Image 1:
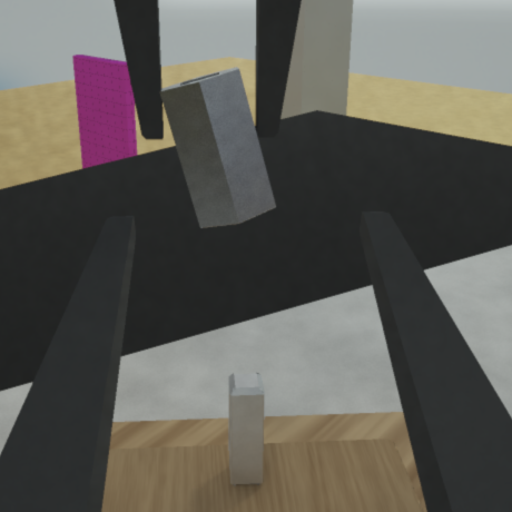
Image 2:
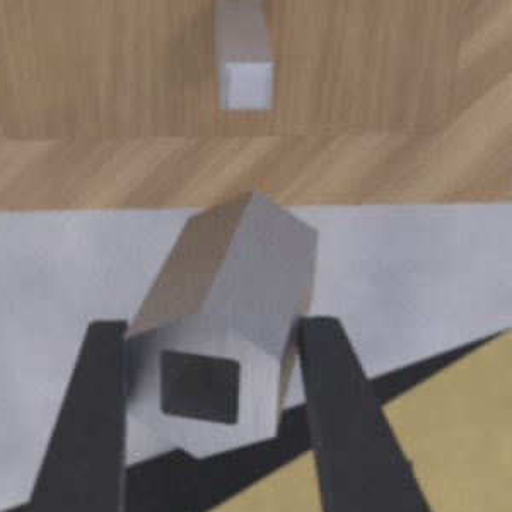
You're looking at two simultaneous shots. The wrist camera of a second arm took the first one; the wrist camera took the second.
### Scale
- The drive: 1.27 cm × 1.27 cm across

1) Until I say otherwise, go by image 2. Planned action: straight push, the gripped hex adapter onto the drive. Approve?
No. Swing the gripped hex adapter's rear end 14 degrees right and 9 degrees to the far side, pivoting on its leading end. Shift the gripped hex adapter 3.9 mm right and 1.8 mm to the near side. Then slide it straight on.
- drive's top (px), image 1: (246, 380)
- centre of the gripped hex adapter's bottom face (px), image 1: (237, 212)
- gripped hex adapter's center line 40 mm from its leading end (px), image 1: (204, 95)
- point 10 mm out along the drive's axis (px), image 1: (246, 357)
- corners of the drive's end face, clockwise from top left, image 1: (231, 372), (258, 371), (261, 388), (233, 389)
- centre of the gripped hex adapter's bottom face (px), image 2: (251, 256)
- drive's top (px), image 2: (247, 90)
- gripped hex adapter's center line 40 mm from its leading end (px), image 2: (206, 369)
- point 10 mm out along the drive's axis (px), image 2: (250, 109)
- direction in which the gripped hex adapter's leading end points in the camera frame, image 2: [0.25, -0.53, 0.81]
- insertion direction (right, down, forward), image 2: [-0.01, -0.63, 0.77]
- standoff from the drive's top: 68.3 mm
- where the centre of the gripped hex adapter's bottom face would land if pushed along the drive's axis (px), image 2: (232, 99)
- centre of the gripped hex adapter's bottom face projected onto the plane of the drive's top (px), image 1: (237, 384)
